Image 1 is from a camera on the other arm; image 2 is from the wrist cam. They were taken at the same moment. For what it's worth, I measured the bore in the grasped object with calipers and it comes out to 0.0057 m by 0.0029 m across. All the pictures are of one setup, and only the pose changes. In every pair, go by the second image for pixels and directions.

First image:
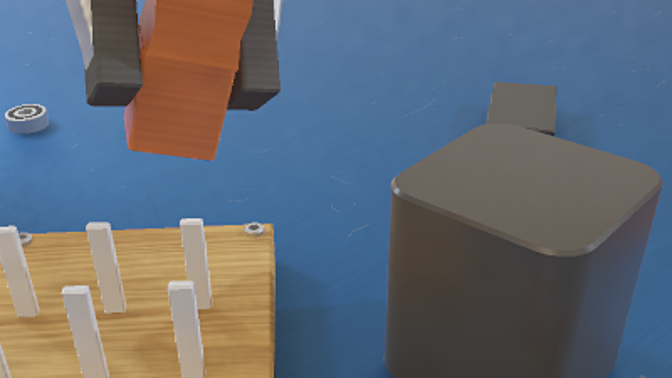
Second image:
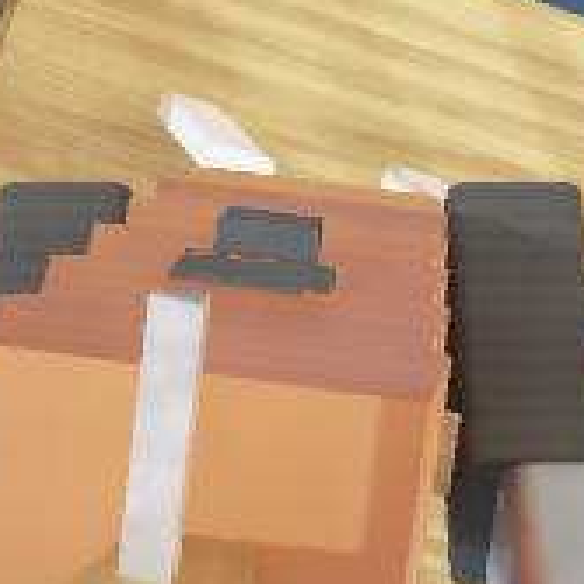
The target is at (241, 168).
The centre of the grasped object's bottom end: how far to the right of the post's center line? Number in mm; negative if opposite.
-1.9
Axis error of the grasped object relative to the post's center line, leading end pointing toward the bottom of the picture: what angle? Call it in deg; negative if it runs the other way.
6.0
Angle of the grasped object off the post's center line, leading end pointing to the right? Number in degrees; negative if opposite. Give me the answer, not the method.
16.2
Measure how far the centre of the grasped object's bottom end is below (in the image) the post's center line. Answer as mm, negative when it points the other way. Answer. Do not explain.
0.8
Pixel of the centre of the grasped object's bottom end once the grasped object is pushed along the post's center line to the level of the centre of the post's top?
(216, 180)
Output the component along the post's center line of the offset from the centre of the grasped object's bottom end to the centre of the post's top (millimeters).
32.4 mm

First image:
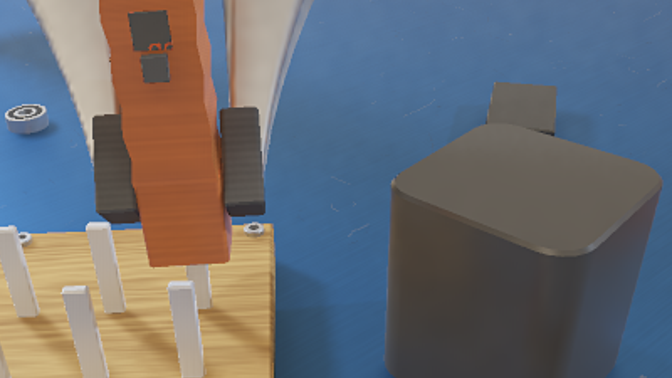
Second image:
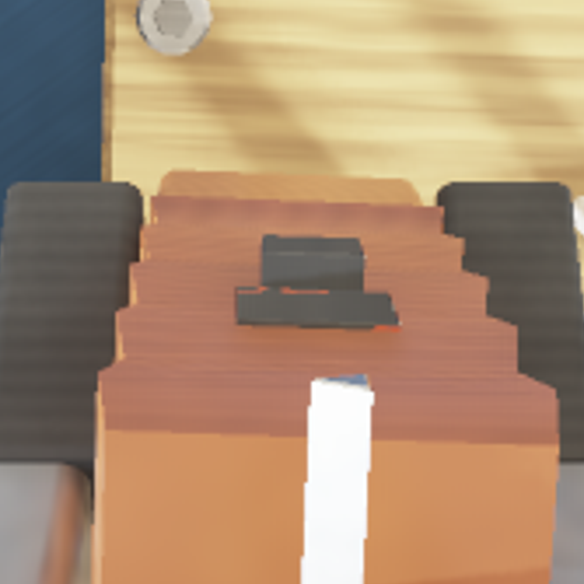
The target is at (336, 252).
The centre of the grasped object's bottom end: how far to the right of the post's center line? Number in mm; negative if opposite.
-3.4
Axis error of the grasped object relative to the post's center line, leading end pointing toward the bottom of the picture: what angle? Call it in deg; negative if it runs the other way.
-1.3
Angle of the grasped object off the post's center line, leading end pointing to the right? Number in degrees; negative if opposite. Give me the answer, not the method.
-1.2
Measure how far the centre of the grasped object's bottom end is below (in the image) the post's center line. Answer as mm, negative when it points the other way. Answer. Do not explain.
0.3
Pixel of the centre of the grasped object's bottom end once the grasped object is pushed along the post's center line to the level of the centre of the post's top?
(284, 256)
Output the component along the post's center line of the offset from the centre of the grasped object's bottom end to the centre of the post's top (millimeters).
8.4 mm

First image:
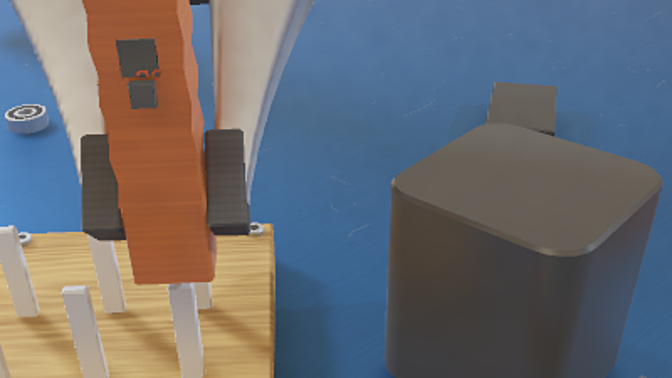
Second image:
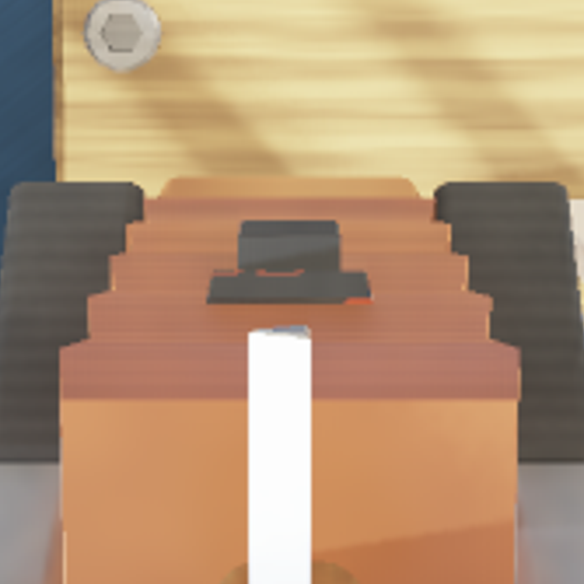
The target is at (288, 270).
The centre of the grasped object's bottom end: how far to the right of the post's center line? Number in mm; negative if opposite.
0.0
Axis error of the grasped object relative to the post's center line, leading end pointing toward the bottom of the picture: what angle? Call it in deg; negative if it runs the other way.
0.0
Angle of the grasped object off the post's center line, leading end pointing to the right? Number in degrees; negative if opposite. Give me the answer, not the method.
0.0
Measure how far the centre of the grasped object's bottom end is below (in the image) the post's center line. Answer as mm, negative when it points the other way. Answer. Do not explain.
-0.1
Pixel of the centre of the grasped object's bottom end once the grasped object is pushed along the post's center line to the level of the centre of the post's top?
(289, 269)
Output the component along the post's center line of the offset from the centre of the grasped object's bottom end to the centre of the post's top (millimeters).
4.6 mm

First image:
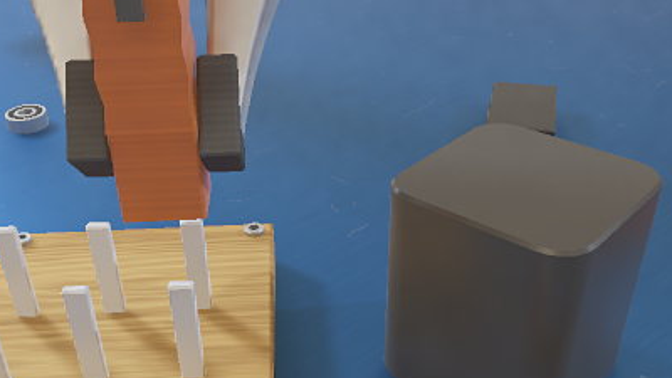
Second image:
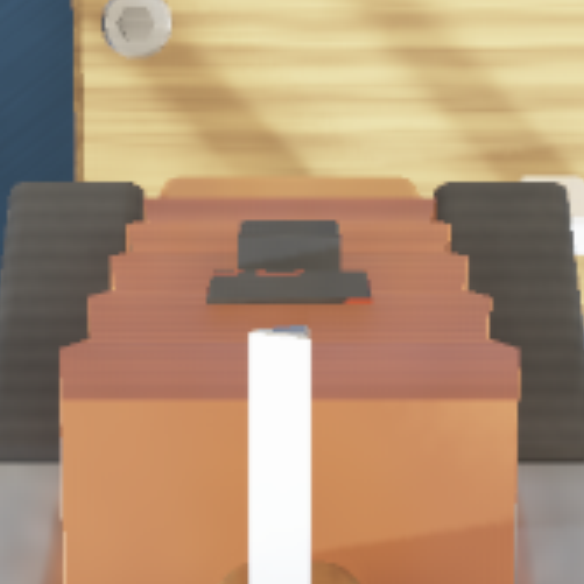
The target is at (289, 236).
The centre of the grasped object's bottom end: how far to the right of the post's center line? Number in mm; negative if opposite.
0.0
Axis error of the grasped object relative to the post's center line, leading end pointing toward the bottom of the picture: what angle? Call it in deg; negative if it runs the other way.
0.0
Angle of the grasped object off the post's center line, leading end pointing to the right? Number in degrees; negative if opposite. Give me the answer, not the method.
0.0
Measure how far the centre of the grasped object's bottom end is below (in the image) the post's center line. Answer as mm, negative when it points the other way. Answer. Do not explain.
0.0
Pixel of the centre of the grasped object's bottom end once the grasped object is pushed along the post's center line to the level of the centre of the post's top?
(289, 236)
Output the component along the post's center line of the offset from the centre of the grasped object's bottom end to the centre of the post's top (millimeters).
19.2 mm

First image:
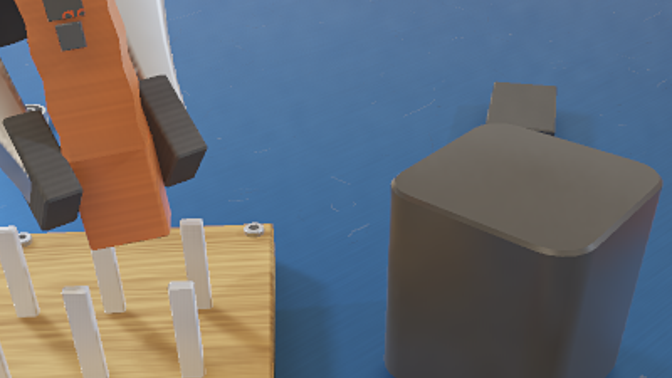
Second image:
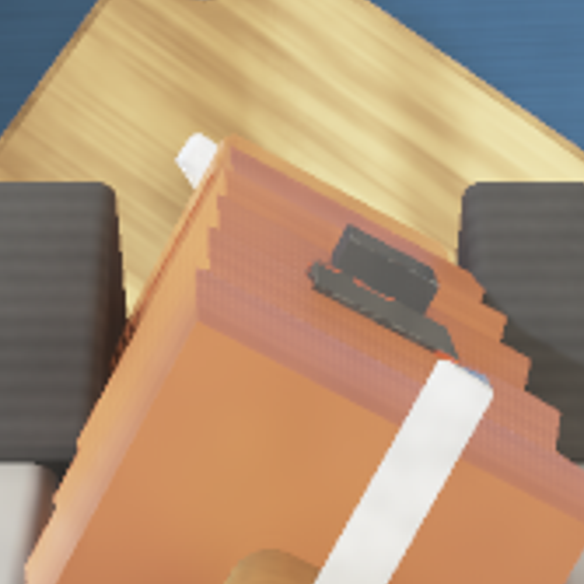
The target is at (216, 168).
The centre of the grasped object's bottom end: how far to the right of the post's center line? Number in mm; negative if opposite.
5.1
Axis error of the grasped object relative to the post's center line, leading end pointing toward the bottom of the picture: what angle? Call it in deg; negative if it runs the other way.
-11.6
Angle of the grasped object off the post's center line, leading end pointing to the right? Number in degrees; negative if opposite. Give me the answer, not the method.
-0.4
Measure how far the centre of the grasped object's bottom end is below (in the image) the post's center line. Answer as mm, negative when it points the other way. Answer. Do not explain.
8.1
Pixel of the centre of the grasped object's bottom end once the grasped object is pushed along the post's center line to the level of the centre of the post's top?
(291, 286)
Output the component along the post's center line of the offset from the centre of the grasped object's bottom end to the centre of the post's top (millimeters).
11.0 mm
